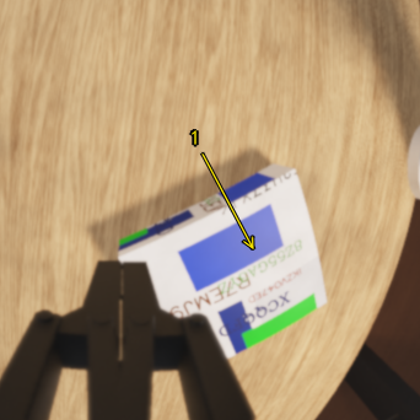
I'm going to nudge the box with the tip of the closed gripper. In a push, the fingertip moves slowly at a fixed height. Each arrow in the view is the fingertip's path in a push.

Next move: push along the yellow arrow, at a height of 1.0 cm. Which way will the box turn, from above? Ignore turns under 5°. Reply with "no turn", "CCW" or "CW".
CW
